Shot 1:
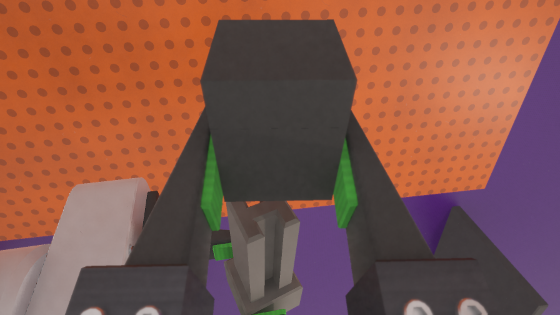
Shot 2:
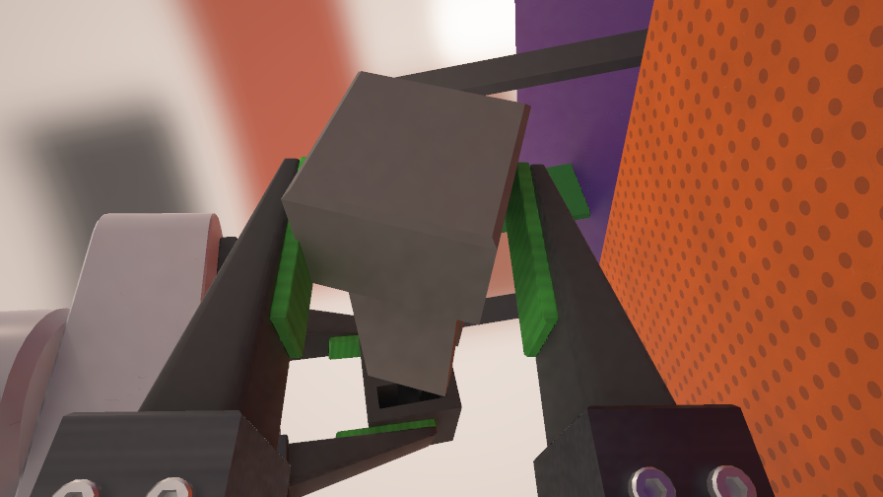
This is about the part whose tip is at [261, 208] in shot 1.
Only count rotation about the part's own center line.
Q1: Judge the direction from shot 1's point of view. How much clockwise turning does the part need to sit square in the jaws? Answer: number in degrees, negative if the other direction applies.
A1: 16
